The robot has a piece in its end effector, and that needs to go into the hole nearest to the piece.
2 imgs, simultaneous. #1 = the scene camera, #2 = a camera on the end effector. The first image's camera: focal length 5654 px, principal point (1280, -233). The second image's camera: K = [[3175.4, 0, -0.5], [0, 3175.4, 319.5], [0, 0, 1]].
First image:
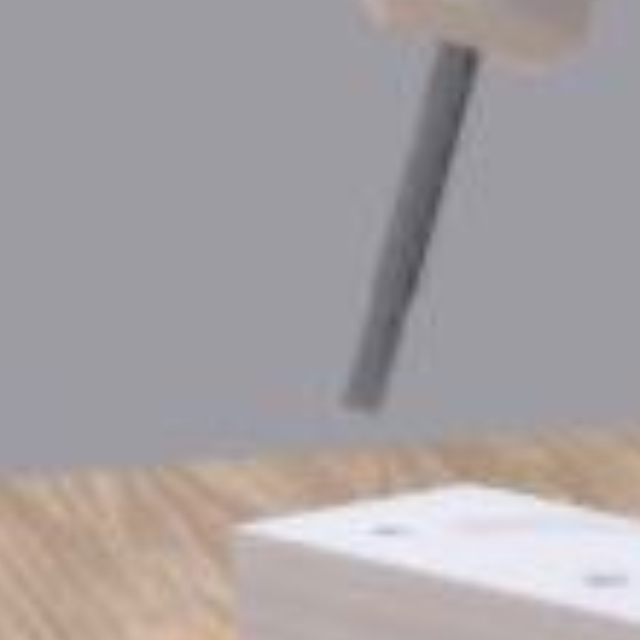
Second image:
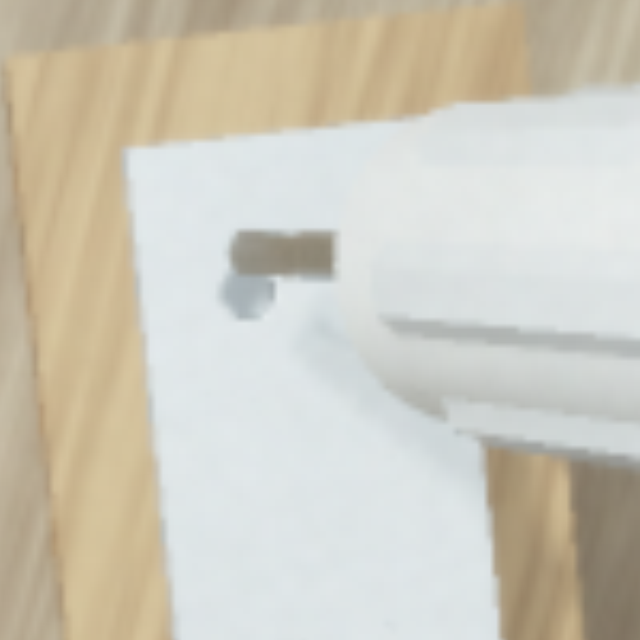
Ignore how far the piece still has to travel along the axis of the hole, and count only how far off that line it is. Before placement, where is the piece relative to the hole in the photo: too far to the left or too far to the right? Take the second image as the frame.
It's too far to the left.
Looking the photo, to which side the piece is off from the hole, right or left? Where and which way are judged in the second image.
Left
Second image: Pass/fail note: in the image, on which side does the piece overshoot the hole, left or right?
Left
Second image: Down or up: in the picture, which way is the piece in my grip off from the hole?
up
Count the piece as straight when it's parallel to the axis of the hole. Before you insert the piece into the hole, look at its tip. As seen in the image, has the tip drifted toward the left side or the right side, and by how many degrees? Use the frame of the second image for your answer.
The left side, 19.9 degrees
